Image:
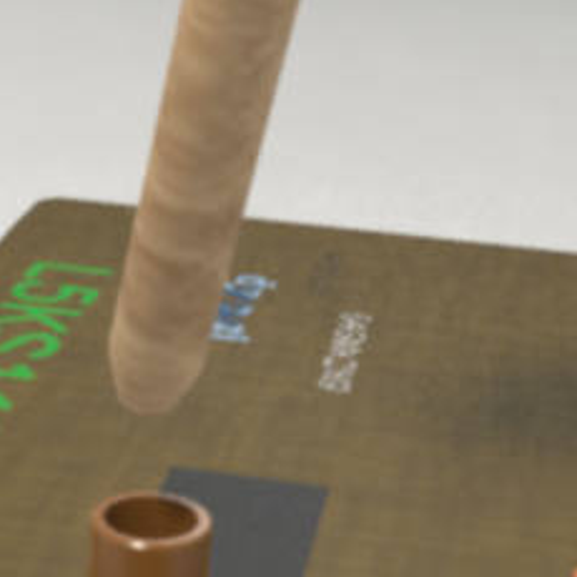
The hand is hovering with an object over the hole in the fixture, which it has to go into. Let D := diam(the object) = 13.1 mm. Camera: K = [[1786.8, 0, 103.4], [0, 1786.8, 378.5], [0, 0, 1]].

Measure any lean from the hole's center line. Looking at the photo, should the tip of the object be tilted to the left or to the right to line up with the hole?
To the right.

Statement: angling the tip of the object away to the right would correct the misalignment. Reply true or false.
true

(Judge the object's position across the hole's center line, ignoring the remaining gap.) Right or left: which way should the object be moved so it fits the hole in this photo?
right

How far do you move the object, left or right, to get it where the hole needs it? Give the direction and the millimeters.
1.5 mm right

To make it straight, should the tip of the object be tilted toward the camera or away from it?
The tip should be tilted 20° toward the camera.

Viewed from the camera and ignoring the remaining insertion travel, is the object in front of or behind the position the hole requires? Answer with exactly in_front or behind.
behind

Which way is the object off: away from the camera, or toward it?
away
